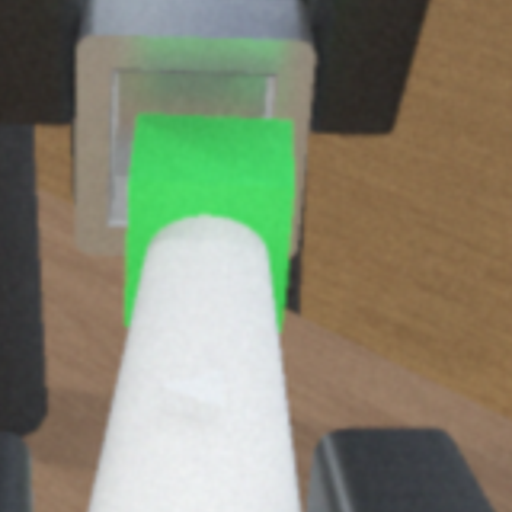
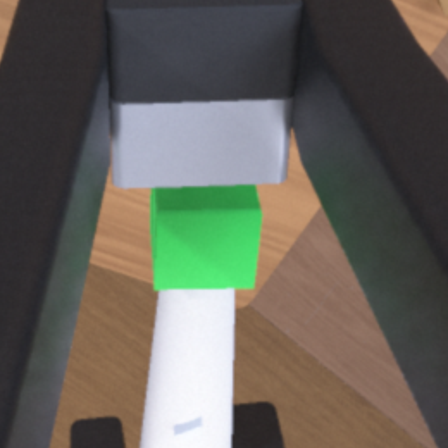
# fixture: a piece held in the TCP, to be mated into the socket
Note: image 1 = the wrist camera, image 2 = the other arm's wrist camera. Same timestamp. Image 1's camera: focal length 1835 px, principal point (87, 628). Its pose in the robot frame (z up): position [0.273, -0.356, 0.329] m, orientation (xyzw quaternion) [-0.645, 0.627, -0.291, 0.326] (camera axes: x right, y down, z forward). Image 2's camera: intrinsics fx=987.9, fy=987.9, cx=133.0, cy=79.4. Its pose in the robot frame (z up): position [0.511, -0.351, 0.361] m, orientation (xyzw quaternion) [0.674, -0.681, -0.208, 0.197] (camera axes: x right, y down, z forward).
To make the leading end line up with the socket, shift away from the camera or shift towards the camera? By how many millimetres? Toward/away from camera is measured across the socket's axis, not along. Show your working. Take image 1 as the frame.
Image 1: leading end at (210, 185), socket at (190, 151)
Image 2: leading end at (205, 177), socket at (192, 134)
Let g be the gap along the axis, d the offset away from image 1's camera, and s the offset to the right in image 1
s ≈ 1.8 mm
In image 1 it looks 2.9 mm out along the axis: 0.38 g + 0.92 d - 0.01 s = 2.9
In image 2 it looks 5.7 mm out along the axis: 0.82 g - 0.57 d - 0.02 s = 5.7
Solving: g = 7.1 mm, d = 0.2 mm
Answer: Towards, 0.2 mm
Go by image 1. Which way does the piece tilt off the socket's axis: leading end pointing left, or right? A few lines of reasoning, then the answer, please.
Leading end at (210, 185)
50 mm back along its center line: (195, 505)
If it were straight, that would be at (216, 483)
The difference has a component of 21.7 px left
At about 14.61 px/mm, that's 21.7 / 14.61 = 1.5 mm
Its tail end leans asin(1.5 / 50) = 2° that way, so its leading end points right
Answer: Right
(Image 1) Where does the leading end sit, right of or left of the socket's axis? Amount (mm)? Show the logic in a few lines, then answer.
Leading end at (210, 185), socket at (190, 151)
Gap along the axis ≈ 7.1 mm
Pushed straight in, it lands at (209, 153)
Its miss has a component of 19.1 px right
Scale that way ≈ 10.76 px/mm
Offset = 19.1 / 10.76 = 1.8 mm
Answer: Right, 1.8 mm
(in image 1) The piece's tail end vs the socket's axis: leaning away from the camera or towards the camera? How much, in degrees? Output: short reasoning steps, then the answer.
Leading end at (210, 185)
50 mm back along its center line: (195, 505)
If it were straight, that would be at (216, 483)
The difference has a component of 21.7 px away from the camera
At about 12.29 px/mm, that's 21.7 / 12.29 = 1.8 mm
Its tail end leans asin(1.8 / 50) = 2° that way, so its leading end points towards the camera
Answer: Away, 2°
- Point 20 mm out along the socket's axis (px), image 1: (190, 245)
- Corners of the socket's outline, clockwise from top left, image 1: (114, 72), (274, 77), (263, 227), (110, 221)
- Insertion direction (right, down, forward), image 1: [0.04, -0.60, 0.80]
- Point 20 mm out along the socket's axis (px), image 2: (190, 251)
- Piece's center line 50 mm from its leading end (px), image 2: (187, 416)
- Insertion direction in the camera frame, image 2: [-0.01, -0.85, -0.53]
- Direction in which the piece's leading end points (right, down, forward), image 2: [0.02, -0.83, -0.56]
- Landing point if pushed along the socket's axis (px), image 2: (206, 133)
